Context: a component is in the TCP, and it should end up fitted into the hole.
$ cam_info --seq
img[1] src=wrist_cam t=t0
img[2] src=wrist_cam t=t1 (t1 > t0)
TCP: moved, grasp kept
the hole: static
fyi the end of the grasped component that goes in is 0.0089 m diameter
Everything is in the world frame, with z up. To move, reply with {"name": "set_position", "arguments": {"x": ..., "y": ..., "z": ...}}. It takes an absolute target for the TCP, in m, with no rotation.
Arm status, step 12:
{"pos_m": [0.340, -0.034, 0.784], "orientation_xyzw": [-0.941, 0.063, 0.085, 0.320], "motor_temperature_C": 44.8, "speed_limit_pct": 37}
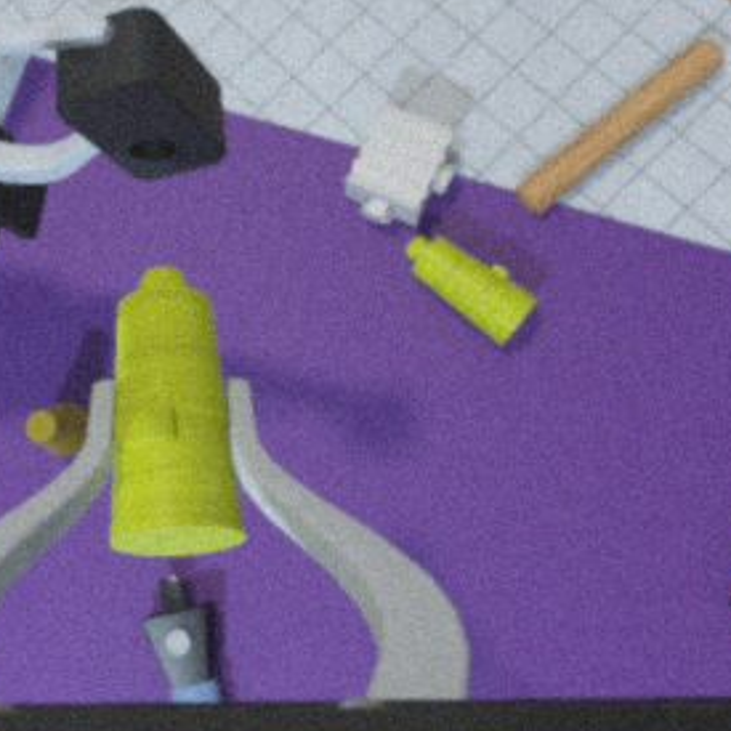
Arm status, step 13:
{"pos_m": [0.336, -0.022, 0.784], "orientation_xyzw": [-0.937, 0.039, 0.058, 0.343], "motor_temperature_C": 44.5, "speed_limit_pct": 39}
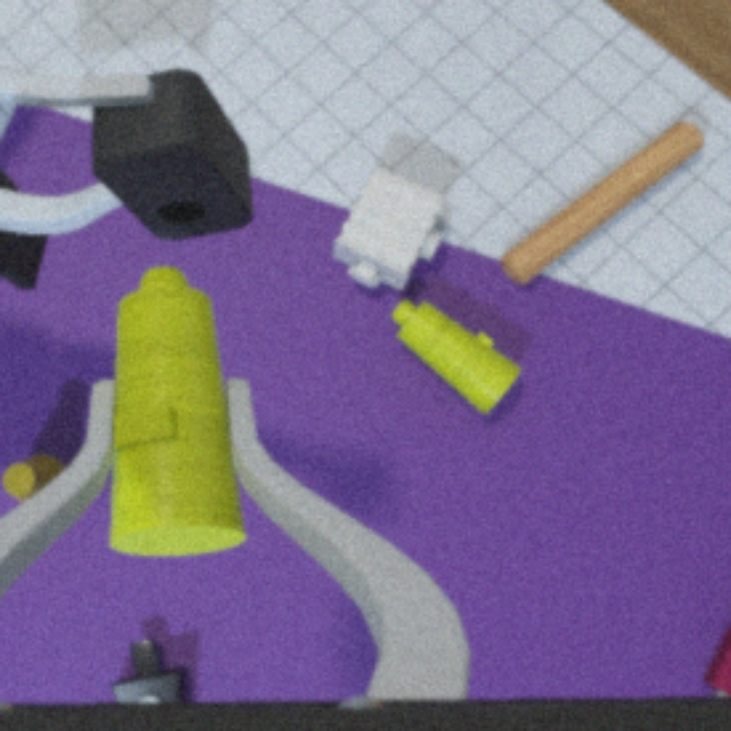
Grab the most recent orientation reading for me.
[-0.937, 0.039, 0.058, 0.343]
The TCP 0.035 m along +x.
{"name": "set_position", "arguments": {"x": 0.371, "y": -0.022, "z": 0.784}}
